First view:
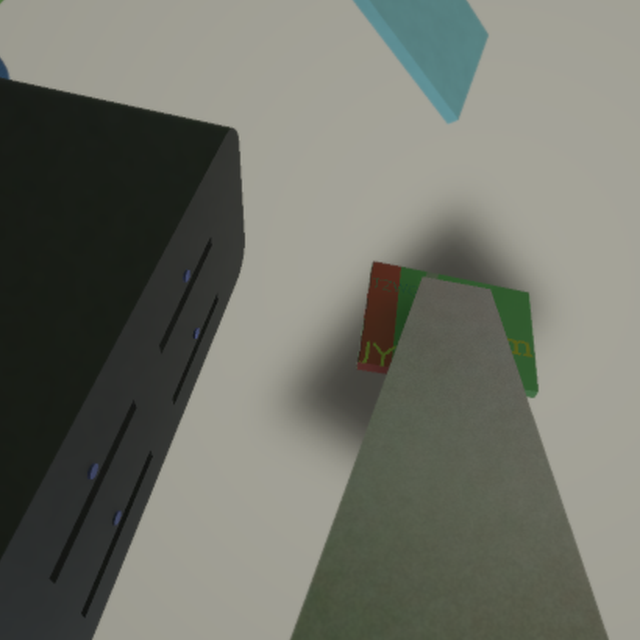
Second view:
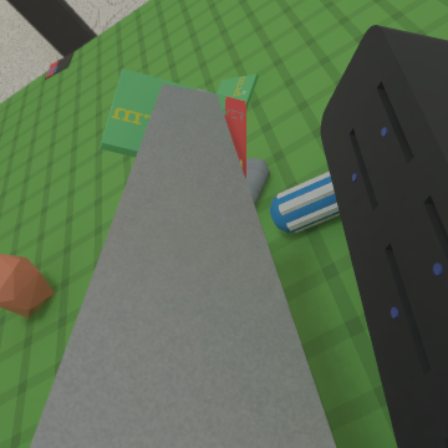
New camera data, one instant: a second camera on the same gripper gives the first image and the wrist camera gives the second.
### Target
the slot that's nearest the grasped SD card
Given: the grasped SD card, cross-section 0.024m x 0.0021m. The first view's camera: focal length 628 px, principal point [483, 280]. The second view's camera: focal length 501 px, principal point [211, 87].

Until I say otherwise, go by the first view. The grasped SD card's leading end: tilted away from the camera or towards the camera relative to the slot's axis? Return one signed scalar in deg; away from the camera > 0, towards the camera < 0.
-5
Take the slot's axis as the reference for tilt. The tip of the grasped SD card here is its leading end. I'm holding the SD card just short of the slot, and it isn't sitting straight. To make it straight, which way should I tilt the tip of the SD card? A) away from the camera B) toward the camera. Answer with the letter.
A
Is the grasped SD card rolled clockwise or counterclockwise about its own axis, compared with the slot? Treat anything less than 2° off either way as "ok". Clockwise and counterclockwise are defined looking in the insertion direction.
Clockwise
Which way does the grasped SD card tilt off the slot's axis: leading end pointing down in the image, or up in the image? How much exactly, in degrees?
0°
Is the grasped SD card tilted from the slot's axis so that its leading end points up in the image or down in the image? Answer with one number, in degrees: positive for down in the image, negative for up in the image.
0
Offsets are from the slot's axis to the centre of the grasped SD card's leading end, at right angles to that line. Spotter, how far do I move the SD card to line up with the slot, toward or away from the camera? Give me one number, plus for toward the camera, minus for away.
+1.6 mm
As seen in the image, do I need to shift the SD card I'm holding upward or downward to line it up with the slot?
downward
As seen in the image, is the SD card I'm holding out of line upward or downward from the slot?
upward
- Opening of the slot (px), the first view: [187, 291]
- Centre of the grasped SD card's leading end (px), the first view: [364, 311]
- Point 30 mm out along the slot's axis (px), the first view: [365, 322]
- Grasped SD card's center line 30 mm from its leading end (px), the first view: [522, 340]
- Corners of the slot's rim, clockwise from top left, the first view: [210, 235], [212, 245], [161, 354], [159, 345]
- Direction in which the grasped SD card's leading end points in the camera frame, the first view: [-0.95, -0.20, -0.23]
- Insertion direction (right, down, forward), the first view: [-0.97, -0.19, -0.15]
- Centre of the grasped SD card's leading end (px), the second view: [244, 139]
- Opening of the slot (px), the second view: [362, 166]
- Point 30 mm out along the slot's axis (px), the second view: [243, 147]
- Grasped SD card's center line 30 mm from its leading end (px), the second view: [120, 107]
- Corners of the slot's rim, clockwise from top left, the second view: [353, 127], [378, 205], [373, 211], [349, 134]
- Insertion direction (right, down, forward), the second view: [0.97, 0.18, 0.16]
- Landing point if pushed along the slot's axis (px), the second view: [360, 158]
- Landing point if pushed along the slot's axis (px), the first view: [193, 280]
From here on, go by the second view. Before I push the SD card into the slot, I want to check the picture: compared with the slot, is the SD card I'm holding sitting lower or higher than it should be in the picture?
higher
